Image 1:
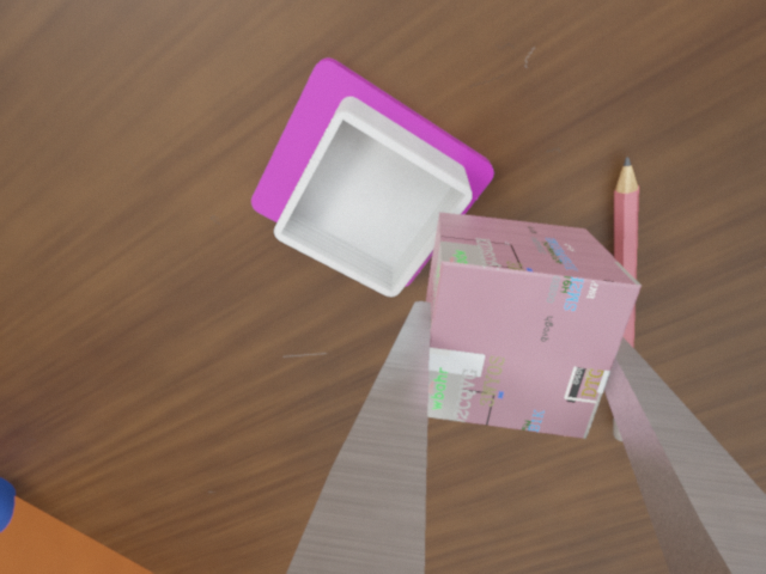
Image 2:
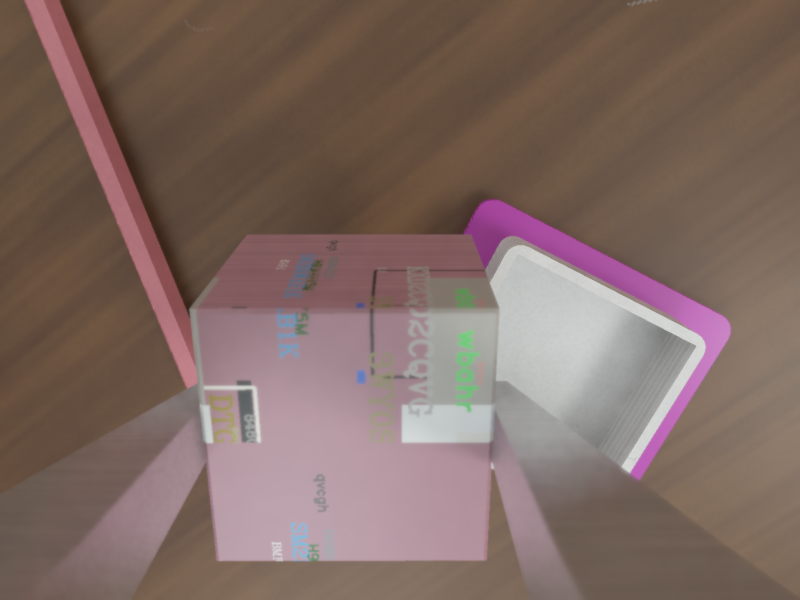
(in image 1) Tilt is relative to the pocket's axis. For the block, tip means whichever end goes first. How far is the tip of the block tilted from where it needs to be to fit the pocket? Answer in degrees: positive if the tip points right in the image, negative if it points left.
+2°
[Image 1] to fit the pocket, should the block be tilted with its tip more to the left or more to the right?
left
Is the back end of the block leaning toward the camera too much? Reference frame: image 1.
Yes
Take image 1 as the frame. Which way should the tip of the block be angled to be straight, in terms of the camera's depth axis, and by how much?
Toward the camera, 10°
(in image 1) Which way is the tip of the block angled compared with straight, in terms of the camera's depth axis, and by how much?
Away from the camera, 10°
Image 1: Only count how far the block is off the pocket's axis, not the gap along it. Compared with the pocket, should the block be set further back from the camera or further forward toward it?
Further forward
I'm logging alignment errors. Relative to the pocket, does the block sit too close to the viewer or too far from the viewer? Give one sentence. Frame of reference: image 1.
It sits too far from the viewer.
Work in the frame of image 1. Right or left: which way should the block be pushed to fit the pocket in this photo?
It should be pushed to the left.
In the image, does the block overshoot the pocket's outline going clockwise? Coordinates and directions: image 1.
No.
